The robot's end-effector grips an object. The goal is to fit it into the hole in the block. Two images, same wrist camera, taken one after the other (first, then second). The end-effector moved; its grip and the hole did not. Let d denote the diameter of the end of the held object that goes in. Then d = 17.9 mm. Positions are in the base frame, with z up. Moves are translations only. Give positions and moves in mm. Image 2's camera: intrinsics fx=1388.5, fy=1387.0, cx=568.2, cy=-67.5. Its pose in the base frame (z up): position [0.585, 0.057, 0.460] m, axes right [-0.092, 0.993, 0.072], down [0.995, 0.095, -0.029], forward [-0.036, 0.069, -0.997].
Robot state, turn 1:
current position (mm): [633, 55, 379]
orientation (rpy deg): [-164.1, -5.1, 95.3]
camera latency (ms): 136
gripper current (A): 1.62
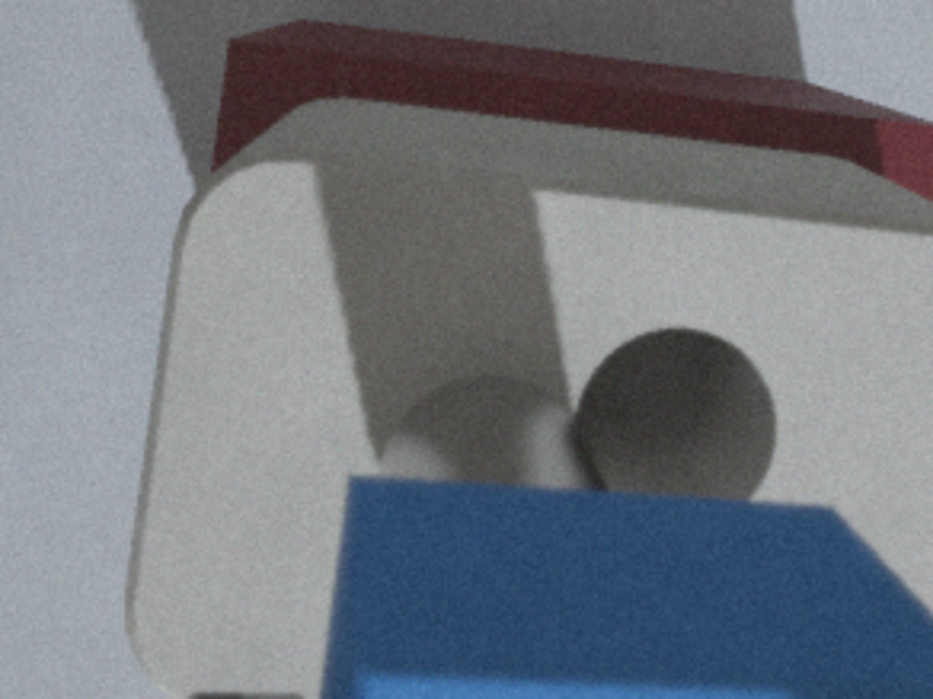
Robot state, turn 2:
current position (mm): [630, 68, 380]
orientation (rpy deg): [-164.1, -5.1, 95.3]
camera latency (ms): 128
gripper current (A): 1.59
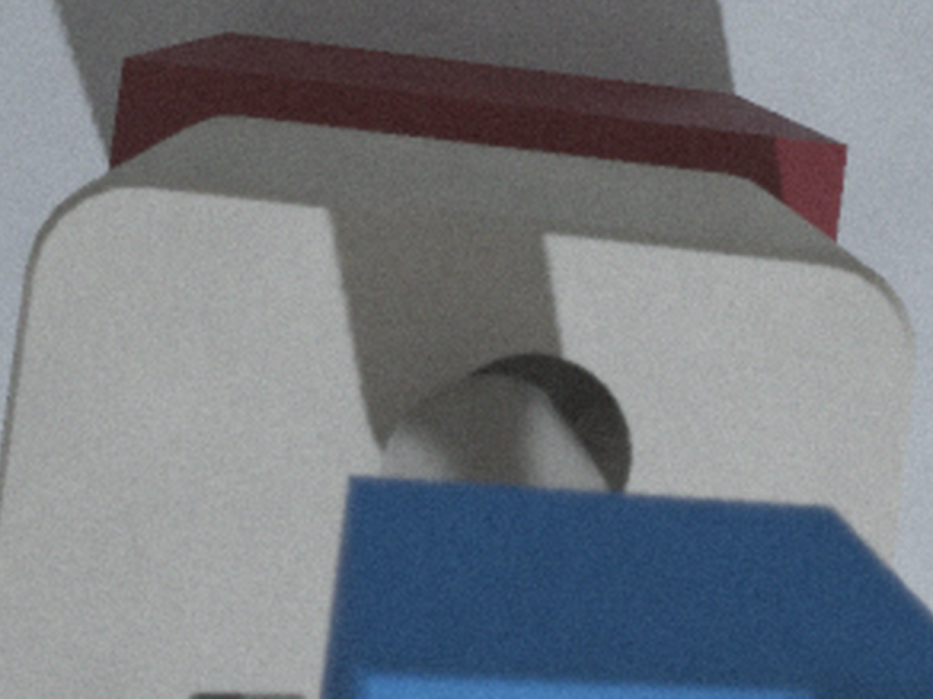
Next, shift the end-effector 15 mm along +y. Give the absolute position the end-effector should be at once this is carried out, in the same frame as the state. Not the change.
[630, 83, 380]

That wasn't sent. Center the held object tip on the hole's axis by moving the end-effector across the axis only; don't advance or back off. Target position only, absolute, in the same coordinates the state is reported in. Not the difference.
[629, 72, 380]

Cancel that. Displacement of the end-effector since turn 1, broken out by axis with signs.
[-3, 13, 1]
